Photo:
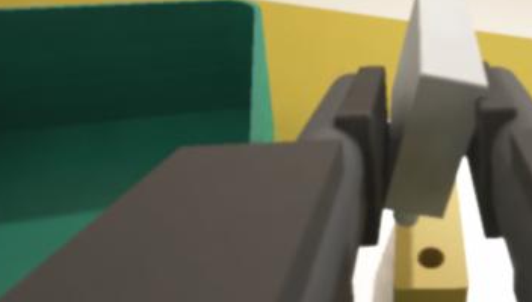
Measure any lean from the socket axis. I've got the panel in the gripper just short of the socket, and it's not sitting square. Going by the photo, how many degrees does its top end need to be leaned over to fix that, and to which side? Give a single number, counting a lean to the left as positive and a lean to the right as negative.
11°

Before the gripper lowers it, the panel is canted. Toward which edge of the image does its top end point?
Right

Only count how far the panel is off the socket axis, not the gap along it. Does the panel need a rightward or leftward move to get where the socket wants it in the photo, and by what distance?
Rightward, 7 mm
